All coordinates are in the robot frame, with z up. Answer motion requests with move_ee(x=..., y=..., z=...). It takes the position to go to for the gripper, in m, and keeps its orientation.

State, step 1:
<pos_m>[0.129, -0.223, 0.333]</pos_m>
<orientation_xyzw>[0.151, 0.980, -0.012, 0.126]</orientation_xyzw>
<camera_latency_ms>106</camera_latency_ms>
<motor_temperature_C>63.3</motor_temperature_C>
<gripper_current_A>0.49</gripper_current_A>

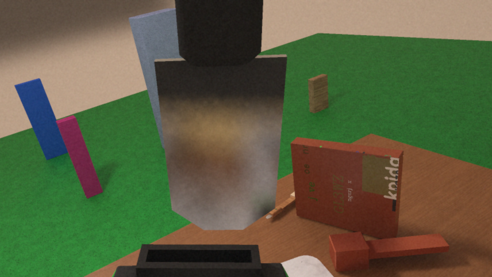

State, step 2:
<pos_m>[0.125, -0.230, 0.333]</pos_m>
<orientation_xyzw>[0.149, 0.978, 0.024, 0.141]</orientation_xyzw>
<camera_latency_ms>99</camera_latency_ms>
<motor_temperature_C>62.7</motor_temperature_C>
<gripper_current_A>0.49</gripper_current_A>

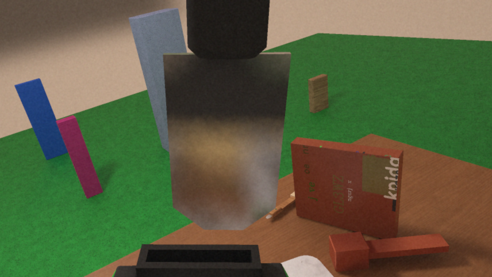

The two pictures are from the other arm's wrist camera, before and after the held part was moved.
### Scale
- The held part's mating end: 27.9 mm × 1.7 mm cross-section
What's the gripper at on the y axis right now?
-0.230 m

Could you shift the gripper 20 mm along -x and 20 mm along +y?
move_ee(x=0.105, y=-0.210, z=0.333)

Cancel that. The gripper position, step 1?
[0.129, -0.223, 0.333]
